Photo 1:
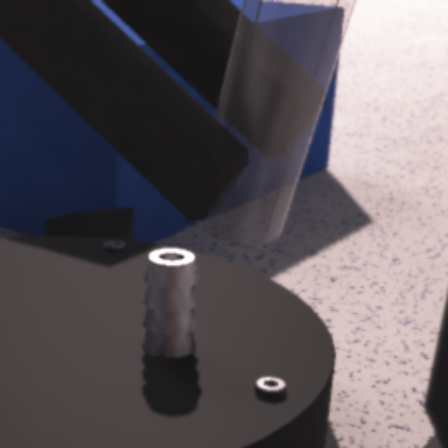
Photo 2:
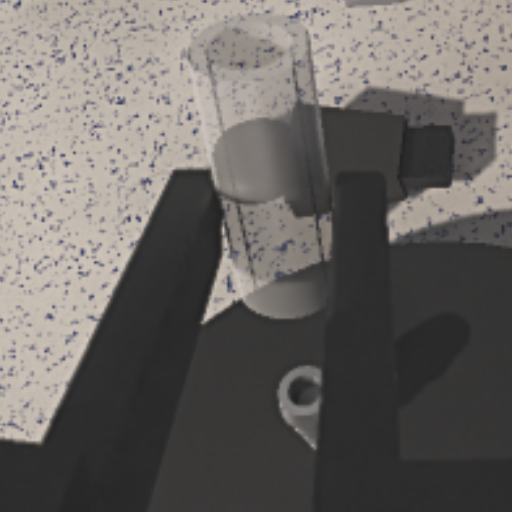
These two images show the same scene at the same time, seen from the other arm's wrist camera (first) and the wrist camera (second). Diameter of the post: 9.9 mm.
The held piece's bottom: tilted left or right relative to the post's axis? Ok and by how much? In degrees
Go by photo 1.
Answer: 10° left

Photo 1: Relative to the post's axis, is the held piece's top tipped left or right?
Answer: Right

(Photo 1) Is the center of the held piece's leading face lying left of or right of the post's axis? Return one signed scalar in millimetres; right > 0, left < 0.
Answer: 10.7

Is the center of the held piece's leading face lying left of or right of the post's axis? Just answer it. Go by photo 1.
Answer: Right

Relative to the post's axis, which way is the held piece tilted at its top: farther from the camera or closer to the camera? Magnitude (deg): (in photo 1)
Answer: 17° closer

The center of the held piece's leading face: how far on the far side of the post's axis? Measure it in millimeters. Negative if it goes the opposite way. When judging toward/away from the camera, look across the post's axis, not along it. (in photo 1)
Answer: -7.8

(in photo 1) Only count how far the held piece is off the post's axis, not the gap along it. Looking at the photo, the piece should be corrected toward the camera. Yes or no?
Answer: No
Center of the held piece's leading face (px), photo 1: [237, 219]
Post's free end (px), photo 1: [171, 256]
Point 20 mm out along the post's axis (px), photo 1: [175, 141]
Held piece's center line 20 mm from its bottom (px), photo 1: [268, 109]
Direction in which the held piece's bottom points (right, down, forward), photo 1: [-0.15, 0.69, 0.71]
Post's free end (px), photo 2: [304, 390]
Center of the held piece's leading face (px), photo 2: [290, 281]
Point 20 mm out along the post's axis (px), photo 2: [258, 339]
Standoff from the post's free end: 9.4 mm
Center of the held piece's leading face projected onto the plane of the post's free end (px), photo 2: [309, 308]
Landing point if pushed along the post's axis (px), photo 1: [233, 274]

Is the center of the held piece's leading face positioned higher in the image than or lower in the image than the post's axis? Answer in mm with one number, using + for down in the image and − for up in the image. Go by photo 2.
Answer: -13.2

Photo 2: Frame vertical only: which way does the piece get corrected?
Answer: Toward the bottom
